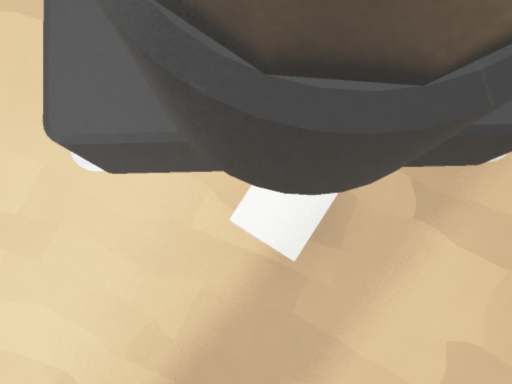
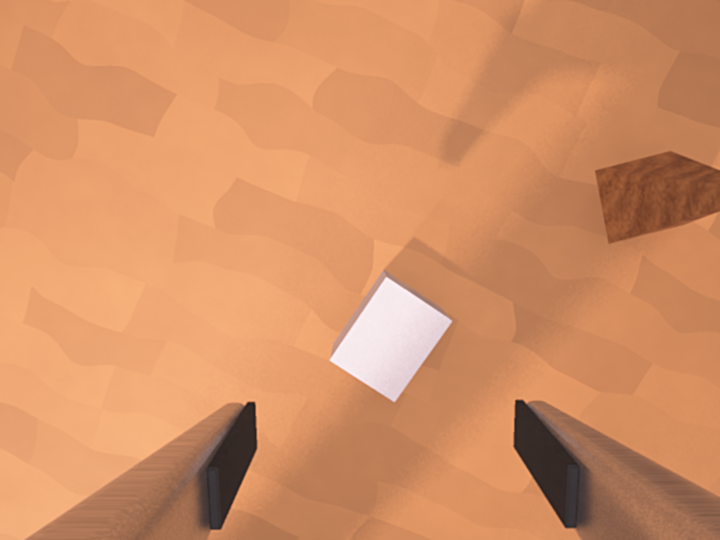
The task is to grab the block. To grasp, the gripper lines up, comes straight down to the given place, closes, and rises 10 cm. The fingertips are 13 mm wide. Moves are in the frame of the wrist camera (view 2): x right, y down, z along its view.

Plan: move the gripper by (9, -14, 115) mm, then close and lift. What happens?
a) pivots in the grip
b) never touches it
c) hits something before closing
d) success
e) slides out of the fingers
d

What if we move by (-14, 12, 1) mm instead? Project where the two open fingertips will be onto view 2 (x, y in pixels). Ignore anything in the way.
(204, 470) and (458, 469)

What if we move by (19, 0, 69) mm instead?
(340, 366) and (501, 365)
